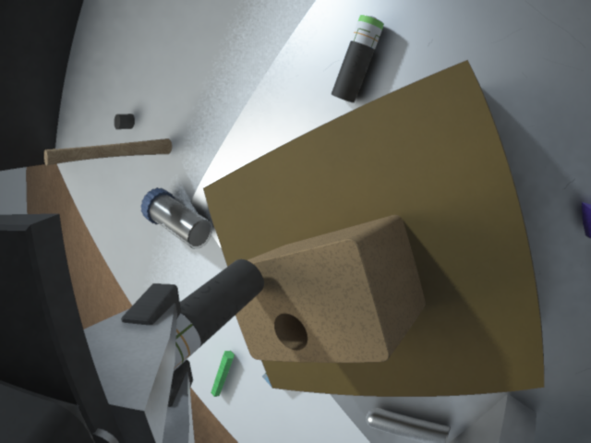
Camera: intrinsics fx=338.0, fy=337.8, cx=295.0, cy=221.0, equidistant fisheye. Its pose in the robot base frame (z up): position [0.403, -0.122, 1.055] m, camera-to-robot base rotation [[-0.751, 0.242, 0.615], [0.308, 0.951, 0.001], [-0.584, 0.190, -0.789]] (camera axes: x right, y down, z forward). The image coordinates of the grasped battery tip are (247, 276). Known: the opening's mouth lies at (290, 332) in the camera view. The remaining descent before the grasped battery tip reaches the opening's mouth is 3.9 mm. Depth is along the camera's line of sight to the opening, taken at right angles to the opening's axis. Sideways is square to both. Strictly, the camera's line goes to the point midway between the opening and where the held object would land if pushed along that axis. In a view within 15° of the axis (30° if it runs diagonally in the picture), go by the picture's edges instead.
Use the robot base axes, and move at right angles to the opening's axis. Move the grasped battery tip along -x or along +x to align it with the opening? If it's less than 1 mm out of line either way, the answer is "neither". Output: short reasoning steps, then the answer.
Move toward the bottom of the picture ≈ 24.9 mm, along [-0.28, 0.96, 0.00]
Move to the far side ≈ -0.2 mm, along [0.96, 0.28, 0.00]
x: 24.9 × -0.28 + -0.2 × 0.96 = -7.2 mm
Final answer: -x
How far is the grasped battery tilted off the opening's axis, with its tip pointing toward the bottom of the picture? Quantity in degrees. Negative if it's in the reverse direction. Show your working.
Tip at (247, 276)
30 mm back along its center line: (190, 323)
If it were straight, that would be at (179, 306)
The difference has a component of 20.2 px toward the bottom of the picture
At about 3.34 px/mm, that's 20.2 / 3.34 = 6.0 mm
Its tail end leans asin(6.0 / 30) = 12° that way, so its tip points toward the top of the picture
Final answer: -12
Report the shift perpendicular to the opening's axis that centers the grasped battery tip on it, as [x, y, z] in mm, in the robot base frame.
[-7.2, 23.8, 0.0]
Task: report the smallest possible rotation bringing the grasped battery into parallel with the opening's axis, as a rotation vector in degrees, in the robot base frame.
[11, 2, 0]
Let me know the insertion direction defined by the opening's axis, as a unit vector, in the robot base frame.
[0.00, 0.00, -1.00]
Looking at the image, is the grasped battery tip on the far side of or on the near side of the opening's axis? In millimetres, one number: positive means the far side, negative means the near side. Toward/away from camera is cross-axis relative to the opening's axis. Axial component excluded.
0.2
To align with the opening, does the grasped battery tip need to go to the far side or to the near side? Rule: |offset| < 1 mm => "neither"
neither
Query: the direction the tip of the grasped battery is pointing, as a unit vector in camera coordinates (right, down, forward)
[0.48, -0.36, 0.80]
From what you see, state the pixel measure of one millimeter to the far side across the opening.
1.9
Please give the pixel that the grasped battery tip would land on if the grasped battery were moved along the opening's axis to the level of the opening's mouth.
(255, 273)
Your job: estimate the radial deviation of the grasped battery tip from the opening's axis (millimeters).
24.9 mm
